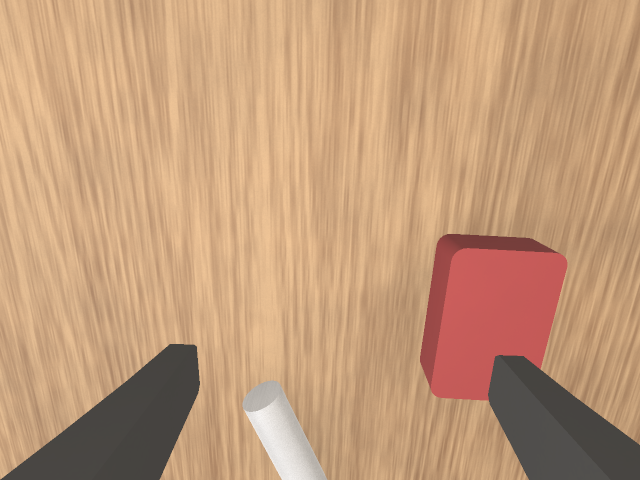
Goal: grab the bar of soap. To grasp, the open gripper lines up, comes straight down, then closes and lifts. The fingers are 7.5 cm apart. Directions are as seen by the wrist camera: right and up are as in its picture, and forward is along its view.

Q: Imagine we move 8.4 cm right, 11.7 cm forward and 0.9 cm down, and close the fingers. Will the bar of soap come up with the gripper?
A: Yes

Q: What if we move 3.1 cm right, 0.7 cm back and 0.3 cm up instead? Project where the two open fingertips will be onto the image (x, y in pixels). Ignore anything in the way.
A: (316, 361) and (636, 372)

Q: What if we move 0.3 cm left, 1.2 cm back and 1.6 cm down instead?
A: (166, 455) and (504, 469)
